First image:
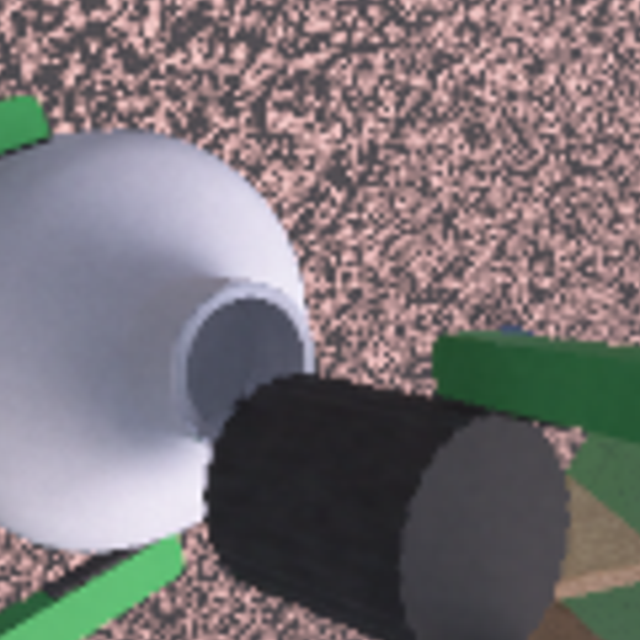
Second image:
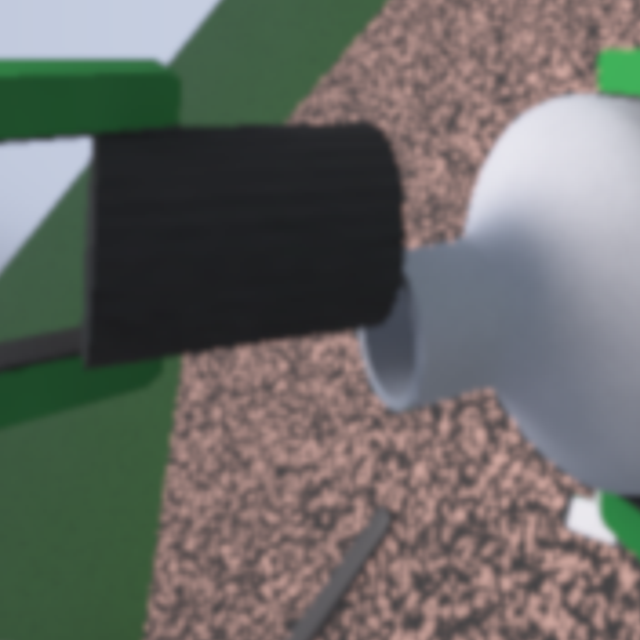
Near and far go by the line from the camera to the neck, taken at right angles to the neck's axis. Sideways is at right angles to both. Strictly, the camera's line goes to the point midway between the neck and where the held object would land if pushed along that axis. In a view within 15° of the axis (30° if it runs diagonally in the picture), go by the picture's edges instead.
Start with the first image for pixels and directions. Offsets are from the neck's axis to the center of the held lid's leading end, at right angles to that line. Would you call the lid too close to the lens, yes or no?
No

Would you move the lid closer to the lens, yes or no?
Yes

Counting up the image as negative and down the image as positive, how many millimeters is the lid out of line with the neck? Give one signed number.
+10.5 mm

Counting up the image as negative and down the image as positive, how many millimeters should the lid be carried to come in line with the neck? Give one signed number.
-10.5 mm

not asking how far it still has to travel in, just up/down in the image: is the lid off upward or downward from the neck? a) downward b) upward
a

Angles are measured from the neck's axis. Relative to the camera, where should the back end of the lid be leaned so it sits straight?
Toward the camera

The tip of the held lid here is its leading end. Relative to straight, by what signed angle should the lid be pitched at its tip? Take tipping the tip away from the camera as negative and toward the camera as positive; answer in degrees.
-6°

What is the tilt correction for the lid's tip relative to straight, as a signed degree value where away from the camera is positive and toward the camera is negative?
+6°
